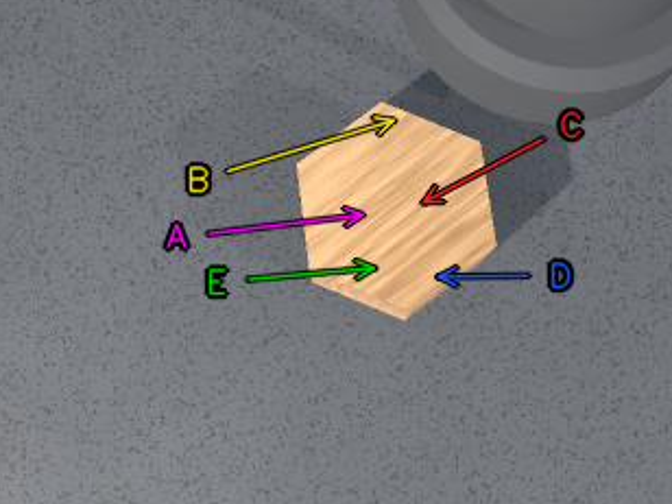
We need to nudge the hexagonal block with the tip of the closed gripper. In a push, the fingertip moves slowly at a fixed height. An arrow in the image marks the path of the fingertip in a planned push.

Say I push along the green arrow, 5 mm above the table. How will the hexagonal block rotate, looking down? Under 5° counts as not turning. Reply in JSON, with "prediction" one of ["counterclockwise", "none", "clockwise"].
{"prediction": "counterclockwise"}
